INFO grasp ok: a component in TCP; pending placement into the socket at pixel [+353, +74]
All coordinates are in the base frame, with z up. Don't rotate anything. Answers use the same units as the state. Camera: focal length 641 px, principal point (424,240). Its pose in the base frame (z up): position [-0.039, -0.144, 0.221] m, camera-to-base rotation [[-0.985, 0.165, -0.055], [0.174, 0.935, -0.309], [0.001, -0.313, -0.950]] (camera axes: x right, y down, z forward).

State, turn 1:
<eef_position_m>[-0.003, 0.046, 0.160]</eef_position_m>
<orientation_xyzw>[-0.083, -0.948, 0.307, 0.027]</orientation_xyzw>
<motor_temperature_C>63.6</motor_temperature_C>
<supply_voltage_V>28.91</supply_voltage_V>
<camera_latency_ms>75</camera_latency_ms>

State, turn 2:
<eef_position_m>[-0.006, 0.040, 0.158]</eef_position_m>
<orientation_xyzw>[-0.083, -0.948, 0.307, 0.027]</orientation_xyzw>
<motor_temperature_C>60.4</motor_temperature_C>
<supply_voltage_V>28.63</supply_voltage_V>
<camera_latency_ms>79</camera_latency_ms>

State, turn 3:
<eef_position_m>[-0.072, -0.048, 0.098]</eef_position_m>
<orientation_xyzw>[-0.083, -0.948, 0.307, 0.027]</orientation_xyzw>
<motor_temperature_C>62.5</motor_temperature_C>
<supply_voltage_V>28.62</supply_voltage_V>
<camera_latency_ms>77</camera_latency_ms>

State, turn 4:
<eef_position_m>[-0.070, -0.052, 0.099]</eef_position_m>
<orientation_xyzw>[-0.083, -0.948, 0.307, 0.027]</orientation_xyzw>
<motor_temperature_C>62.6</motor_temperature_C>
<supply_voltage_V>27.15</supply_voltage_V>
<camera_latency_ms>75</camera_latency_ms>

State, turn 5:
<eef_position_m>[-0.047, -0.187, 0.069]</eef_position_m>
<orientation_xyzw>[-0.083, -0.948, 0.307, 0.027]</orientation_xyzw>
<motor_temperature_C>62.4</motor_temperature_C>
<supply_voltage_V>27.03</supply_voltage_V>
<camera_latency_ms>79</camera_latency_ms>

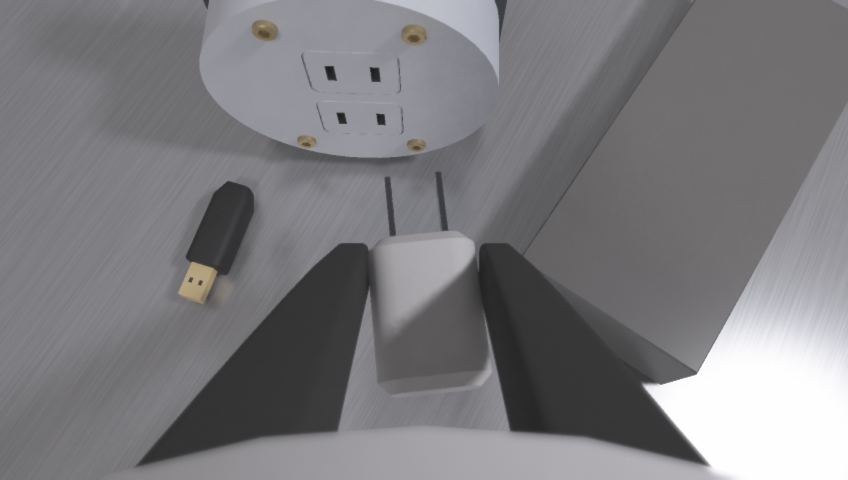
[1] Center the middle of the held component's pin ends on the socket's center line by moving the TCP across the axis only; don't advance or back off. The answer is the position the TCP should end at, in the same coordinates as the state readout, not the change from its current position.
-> [-0.029, -0.191, 0.060]
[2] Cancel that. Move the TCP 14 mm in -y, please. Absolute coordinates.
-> [-0.047, -0.201, 0.069]
